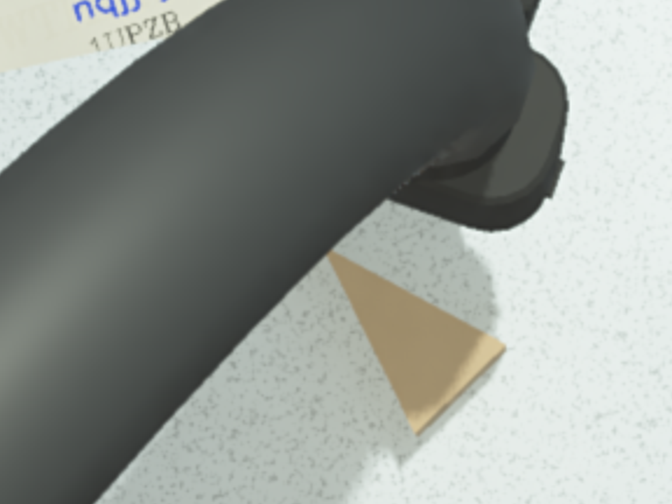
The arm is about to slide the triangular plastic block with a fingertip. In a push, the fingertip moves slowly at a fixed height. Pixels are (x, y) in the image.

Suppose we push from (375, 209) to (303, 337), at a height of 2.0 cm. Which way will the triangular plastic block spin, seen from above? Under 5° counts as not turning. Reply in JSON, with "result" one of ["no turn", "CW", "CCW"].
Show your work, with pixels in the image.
In the image, it goes mostly down.
The center of mass is at (415, 344).
The push's line passes left of the center of mass.
Pushing down, left of the center of mass, turns it counterclockwise.
Answer: {"result": "CCW"}
